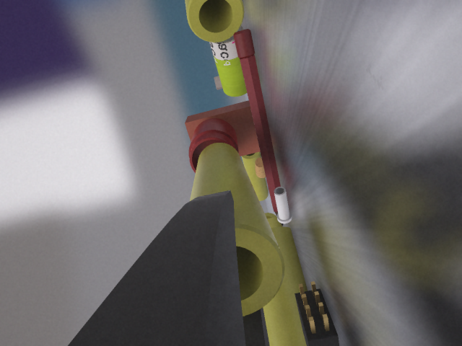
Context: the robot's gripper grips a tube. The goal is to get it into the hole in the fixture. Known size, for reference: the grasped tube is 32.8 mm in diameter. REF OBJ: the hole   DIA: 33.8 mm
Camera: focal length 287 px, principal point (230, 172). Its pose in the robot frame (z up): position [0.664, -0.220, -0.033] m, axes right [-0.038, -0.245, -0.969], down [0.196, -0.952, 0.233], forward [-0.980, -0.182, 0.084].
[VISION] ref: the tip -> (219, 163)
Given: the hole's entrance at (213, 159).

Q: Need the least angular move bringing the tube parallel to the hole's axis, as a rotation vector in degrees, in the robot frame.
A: [-1, -4, -9]

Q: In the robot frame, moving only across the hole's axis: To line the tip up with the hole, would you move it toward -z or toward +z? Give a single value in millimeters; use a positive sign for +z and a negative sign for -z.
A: +5.4

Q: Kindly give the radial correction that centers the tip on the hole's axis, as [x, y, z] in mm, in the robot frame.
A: [0.0, -0.1, 5.4]

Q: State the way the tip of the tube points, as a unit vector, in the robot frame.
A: [-0.99, 0.10, 0.08]

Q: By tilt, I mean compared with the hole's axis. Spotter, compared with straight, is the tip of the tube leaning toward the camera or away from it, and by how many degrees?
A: Away from the camera, 10°

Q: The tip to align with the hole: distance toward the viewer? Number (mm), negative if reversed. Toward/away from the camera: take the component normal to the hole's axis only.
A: -1.8

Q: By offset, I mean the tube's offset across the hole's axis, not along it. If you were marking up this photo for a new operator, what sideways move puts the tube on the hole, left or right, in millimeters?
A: Left, 5.1 mm

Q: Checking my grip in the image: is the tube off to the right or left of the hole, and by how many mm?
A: Right, 5.1 mm

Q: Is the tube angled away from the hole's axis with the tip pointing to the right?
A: no
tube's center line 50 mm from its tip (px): (221, 184)
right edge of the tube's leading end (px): (241, 165)
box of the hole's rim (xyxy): [192, 140, 234, 178]
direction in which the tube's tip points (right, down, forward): [-0.06, -0.27, 0.96]
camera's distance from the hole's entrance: 23.0 cm
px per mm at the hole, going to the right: 1.3
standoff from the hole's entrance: 11.4 mm
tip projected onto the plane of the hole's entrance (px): (219, 158)
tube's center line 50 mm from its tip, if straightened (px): (218, 196)
